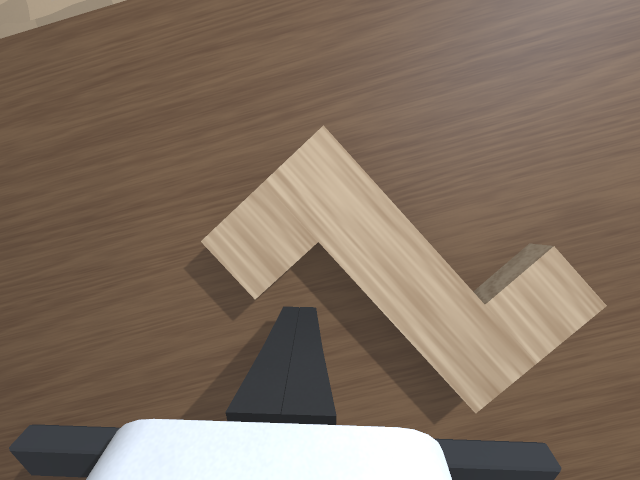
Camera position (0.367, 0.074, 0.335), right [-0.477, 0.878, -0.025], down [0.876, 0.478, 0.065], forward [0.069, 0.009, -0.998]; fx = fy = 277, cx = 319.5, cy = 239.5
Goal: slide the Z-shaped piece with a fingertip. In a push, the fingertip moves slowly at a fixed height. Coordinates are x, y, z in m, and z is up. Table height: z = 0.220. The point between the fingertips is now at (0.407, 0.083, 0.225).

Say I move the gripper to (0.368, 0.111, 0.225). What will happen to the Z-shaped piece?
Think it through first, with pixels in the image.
The push goes from (300, 319) to (407, 267).
In the image, it goes mostly right.
The center of mass is at (397, 270).
The push's line passes through the center of mass.
Pushing right, through the center of mass, slides it with almost no turn.
Answer: It slides along with almost no turn.
